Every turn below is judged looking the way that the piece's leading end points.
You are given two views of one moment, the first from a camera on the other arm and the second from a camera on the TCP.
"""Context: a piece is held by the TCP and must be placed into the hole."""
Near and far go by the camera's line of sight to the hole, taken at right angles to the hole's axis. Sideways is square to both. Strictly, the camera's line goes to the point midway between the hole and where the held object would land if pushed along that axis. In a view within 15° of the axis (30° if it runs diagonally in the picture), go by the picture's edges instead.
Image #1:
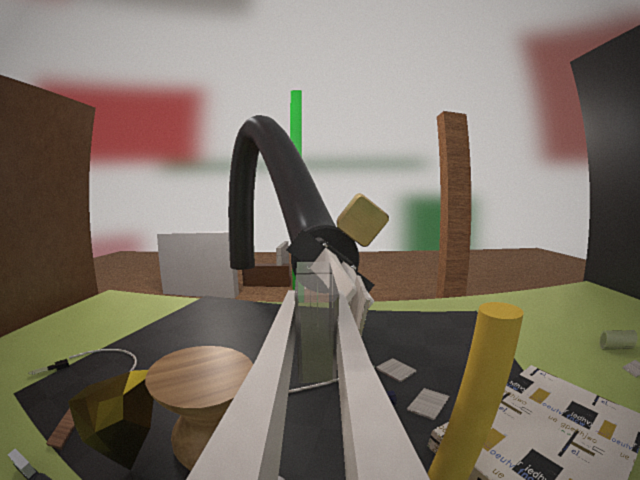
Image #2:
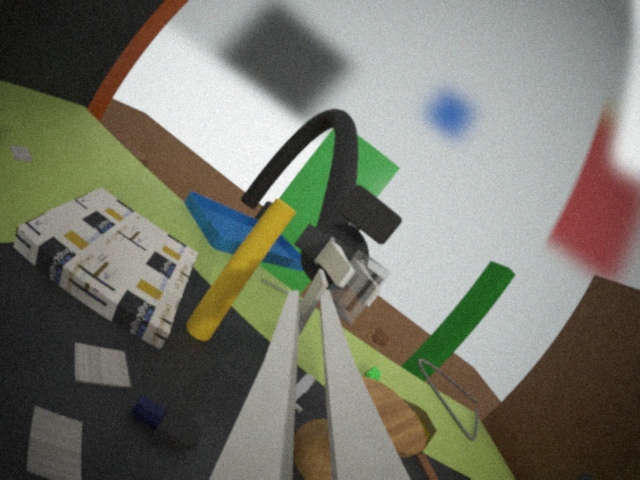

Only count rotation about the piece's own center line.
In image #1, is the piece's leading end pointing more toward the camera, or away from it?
toward
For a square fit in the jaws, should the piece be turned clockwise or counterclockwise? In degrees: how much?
30 degrees counterclockwise
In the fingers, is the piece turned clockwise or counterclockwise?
clockwise
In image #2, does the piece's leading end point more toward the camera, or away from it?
away
